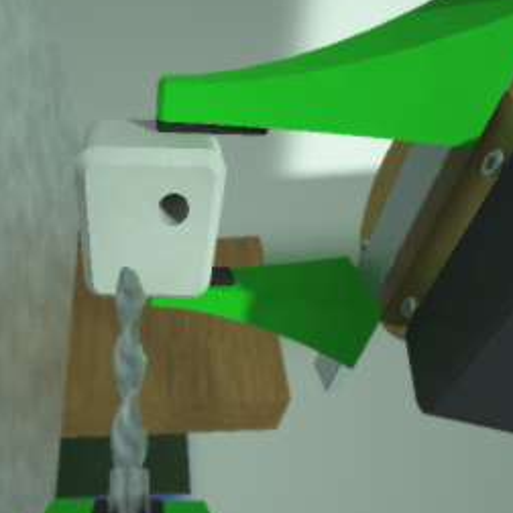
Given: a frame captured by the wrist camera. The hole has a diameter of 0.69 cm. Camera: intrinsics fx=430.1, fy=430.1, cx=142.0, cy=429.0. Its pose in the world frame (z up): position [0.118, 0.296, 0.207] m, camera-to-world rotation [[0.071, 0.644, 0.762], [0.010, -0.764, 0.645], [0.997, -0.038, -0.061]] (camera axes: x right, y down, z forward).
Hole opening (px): (173, 210)
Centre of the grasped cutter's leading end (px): (131, 277)
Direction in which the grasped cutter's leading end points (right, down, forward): [0.00, -0.90, 0.43]
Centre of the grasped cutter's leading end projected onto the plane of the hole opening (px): (132, 241)
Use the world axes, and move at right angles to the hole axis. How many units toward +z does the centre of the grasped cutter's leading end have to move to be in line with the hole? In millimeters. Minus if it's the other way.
9.4
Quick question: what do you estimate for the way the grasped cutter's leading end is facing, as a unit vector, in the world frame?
[-0.26, 0.97, 0.00]
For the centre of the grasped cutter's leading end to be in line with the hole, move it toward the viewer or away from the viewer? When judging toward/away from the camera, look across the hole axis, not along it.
Toward
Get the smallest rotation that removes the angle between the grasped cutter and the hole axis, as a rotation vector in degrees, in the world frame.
[0, 0, -15]
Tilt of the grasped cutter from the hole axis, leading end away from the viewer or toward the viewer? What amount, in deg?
15° toward
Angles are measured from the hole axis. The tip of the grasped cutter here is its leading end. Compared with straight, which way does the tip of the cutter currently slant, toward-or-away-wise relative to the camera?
Toward the camera
